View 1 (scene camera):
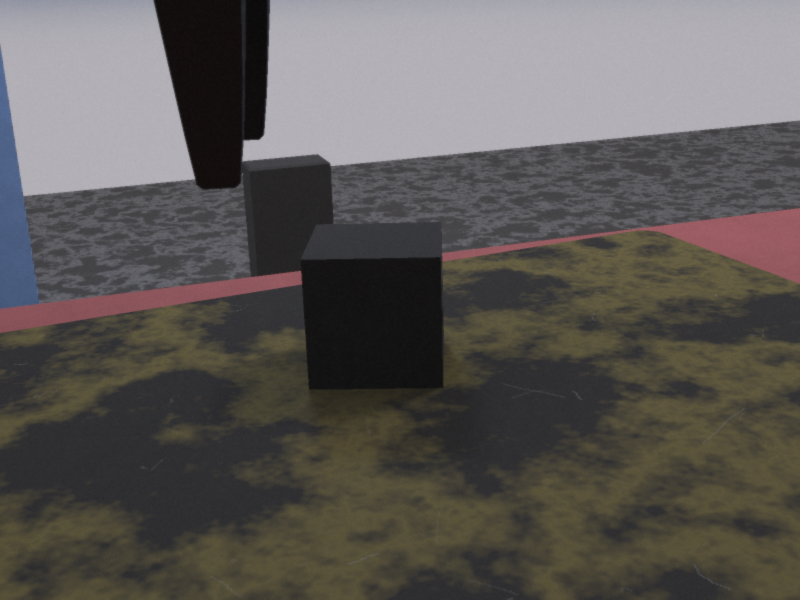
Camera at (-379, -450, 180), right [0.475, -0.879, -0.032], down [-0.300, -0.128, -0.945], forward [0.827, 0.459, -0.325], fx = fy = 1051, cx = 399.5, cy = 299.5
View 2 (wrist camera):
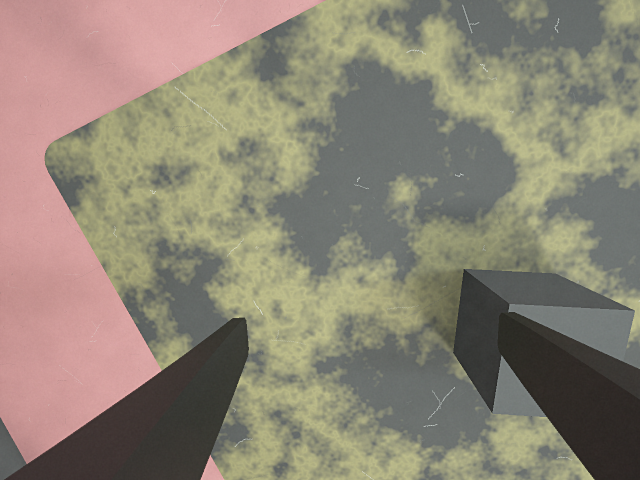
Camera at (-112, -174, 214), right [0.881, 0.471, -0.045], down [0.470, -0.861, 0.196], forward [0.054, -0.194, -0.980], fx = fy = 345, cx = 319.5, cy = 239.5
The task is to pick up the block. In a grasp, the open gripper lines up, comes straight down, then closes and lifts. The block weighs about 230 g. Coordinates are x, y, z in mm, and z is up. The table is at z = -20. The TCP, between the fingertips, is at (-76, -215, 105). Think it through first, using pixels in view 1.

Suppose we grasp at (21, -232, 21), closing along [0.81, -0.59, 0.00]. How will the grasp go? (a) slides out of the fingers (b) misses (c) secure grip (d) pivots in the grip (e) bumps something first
Open fingertips: (322, 320) and (486, 289)
Their height above the table: 41 mm
Way in: clear.
The fingers overlap it by 23 mm from their tips.
They meet a corner or a slope.
That's too steep for friction to hold.
Answer: a
